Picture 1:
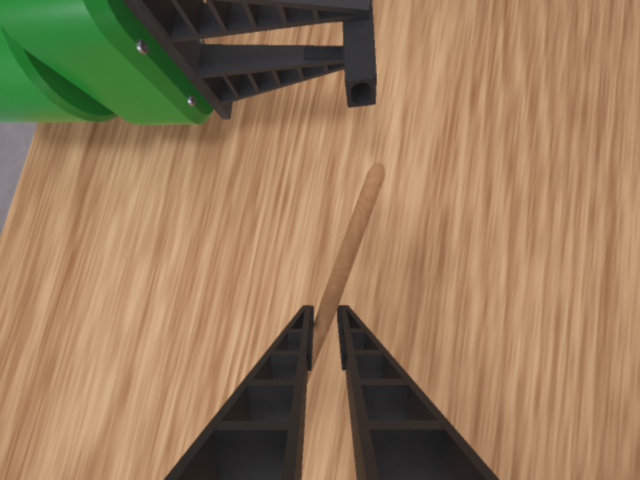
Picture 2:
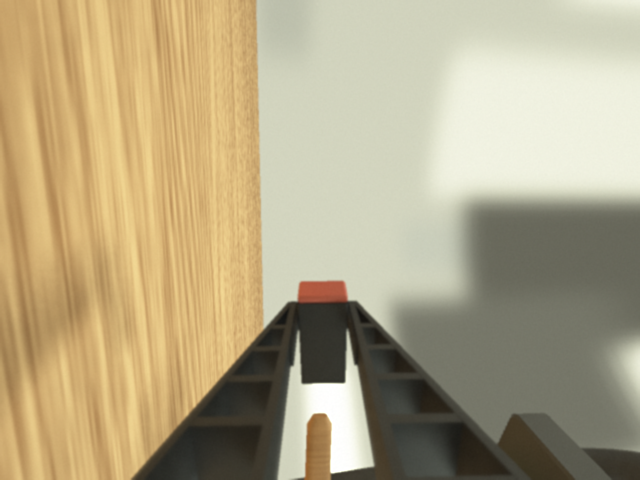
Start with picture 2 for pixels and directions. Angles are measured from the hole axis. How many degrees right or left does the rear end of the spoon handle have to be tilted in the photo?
3° right.

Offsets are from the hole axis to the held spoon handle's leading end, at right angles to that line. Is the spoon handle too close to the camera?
No.

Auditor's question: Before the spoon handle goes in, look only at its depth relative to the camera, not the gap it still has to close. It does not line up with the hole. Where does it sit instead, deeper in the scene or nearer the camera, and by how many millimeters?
Deeper in the scene, 5.4 mm

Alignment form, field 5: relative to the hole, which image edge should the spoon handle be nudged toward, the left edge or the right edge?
Right edge

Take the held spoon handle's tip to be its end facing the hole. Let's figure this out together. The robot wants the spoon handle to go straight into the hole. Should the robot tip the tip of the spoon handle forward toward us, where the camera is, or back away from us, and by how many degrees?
Forward toward us, 22 degrees.

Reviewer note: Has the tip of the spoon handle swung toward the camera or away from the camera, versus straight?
The tip has swung 22° away from the camera.

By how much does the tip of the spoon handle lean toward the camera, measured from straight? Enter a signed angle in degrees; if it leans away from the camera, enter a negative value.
-22°
